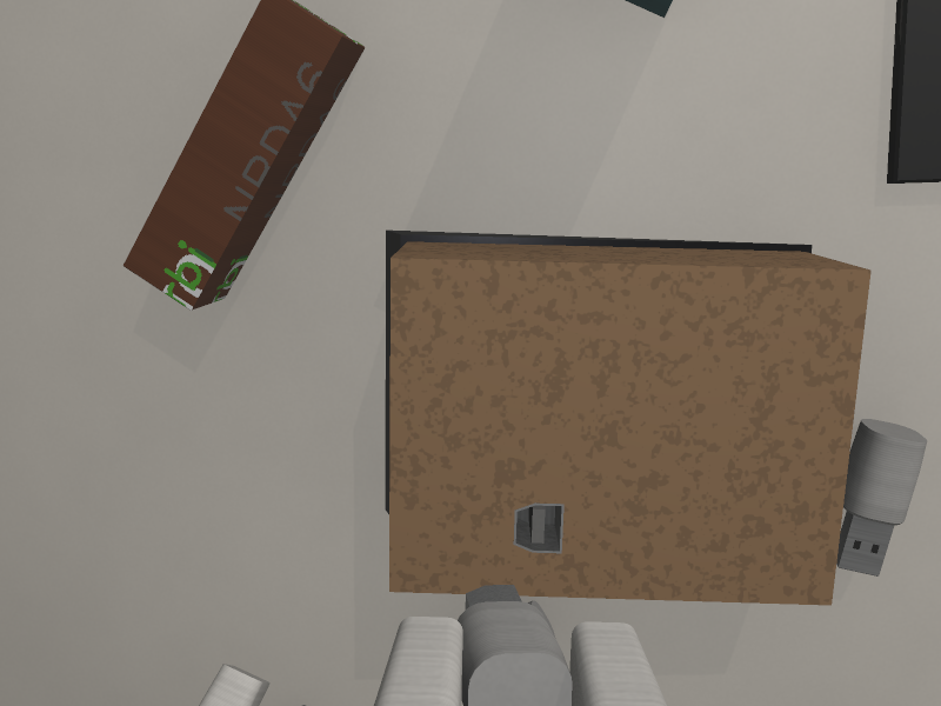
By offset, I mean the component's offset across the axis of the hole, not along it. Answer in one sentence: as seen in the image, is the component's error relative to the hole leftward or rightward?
Its error is leftward.
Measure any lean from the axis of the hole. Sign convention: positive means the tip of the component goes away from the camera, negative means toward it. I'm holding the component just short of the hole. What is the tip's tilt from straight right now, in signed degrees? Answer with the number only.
8
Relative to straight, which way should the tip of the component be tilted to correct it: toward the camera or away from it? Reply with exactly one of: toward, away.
toward
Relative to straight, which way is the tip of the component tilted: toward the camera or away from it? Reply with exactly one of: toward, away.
away
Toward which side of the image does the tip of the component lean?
Left
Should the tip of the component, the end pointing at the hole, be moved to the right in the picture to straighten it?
Yes
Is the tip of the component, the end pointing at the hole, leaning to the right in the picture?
No
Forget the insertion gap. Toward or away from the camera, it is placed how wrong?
Too far away from the camera
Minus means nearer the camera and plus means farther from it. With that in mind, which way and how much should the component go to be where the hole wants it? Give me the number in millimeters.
-2.3 mm
